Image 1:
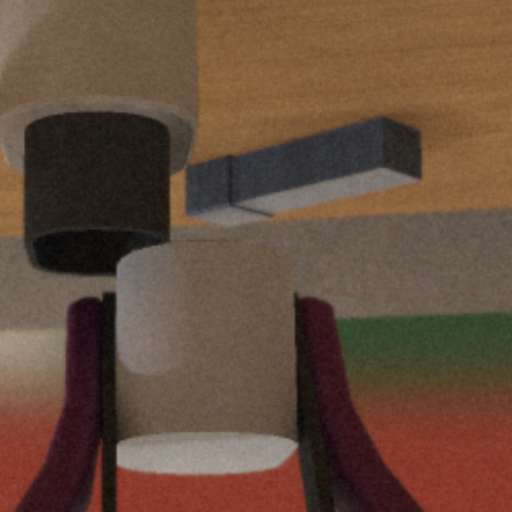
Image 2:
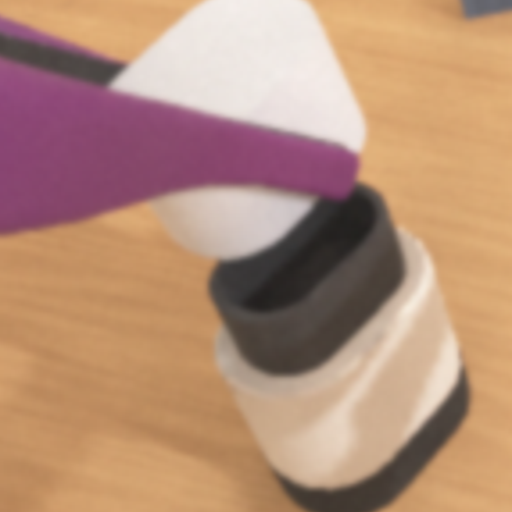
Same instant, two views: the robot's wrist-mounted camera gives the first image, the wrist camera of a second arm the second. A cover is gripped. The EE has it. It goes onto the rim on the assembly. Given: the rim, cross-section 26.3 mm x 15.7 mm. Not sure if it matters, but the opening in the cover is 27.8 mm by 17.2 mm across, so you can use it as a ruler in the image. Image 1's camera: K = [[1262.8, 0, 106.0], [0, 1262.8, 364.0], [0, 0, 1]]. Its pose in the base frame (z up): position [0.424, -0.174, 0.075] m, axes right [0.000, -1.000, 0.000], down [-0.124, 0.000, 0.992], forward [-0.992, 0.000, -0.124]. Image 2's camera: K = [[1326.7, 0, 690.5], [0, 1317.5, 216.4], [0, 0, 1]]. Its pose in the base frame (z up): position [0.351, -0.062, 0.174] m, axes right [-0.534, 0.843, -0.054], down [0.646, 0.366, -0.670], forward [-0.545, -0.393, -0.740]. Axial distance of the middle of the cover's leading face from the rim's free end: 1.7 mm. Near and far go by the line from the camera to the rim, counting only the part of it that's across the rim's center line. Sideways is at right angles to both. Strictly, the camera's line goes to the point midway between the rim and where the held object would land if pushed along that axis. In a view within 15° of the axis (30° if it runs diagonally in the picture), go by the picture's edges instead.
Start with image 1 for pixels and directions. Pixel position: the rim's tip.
(97, 253)
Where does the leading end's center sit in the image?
(201, 280)
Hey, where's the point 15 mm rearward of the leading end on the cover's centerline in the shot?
(202, 406)
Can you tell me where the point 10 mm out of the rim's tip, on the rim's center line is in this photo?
(97, 342)
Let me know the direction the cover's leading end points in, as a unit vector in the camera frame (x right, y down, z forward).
[0.01, -0.97, 0.22]
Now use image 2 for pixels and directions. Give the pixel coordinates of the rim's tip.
(299, 246)
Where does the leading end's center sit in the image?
(267, 172)
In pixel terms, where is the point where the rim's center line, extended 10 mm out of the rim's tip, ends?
(278, 194)
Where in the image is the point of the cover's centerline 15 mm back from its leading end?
(226, 99)
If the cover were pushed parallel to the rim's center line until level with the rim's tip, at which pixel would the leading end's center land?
(271, 180)
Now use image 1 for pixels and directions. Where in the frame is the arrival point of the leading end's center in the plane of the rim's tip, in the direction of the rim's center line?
(200, 266)
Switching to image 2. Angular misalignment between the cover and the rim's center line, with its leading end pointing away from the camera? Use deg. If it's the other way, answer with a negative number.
3
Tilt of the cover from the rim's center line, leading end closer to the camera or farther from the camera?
Farther
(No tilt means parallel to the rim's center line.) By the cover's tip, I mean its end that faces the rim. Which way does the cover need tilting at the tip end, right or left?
Left
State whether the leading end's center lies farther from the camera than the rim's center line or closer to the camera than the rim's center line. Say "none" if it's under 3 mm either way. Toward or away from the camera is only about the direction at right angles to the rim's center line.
Farther
